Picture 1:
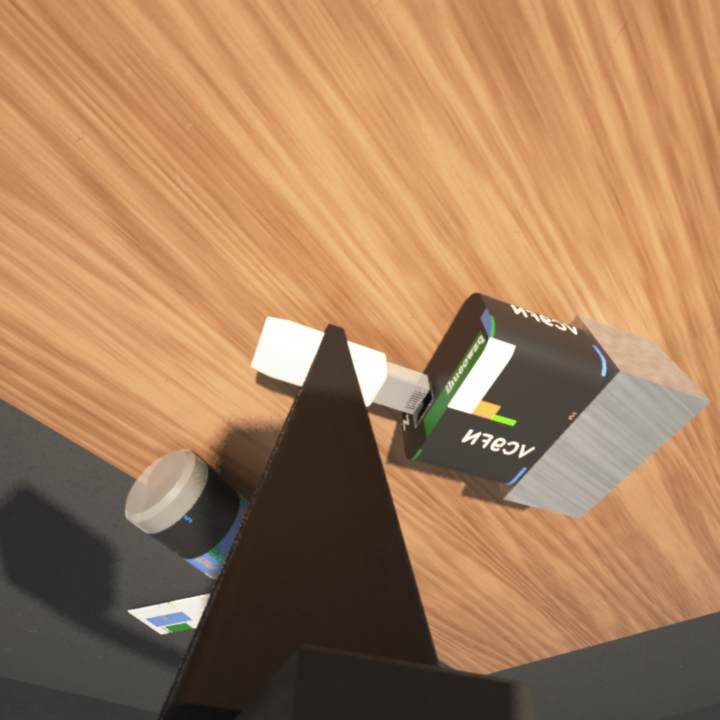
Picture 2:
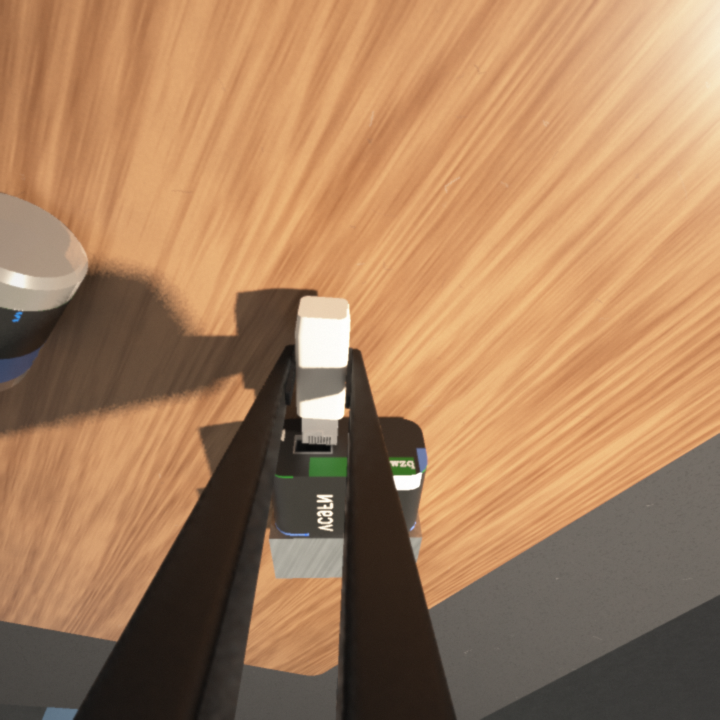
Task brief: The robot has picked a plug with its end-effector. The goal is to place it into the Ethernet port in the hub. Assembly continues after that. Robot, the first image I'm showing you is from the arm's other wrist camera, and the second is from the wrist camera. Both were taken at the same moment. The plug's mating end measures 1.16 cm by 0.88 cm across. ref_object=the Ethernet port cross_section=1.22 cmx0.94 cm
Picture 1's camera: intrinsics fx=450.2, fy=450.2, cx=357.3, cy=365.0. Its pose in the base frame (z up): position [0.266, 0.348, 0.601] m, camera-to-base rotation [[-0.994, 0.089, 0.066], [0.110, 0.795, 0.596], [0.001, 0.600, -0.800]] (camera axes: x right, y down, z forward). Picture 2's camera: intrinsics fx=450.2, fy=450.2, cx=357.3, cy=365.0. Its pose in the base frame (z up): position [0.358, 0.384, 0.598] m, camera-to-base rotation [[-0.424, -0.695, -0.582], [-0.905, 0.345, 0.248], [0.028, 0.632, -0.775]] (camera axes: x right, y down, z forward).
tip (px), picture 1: [420, 395]
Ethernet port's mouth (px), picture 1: [422, 405]
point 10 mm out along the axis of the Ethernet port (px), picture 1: [393, 397]
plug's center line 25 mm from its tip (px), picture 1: [346, 370]
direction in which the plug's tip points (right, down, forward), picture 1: [0.92, 0.31, 0.23]
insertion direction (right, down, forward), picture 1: [0.94, 0.28, 0.21]
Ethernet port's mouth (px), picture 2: [313, 444]
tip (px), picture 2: [320, 437]
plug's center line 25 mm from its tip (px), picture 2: [321, 382]
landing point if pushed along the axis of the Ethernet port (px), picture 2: [320, 440]
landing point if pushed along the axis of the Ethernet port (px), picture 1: [425, 396]
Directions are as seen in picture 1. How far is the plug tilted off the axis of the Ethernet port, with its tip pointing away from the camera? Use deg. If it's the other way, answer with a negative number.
+1
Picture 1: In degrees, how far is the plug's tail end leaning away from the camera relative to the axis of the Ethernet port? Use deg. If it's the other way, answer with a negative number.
-1
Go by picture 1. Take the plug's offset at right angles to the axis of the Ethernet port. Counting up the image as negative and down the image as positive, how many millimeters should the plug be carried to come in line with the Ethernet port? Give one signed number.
+3 mm
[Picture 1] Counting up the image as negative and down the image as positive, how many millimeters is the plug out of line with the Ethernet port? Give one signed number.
-3 mm
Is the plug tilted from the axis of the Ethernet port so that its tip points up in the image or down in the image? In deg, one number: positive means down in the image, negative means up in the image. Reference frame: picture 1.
+2
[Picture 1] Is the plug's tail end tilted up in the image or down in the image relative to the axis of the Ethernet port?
up
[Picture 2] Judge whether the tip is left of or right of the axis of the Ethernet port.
right
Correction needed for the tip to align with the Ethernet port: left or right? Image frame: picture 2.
left
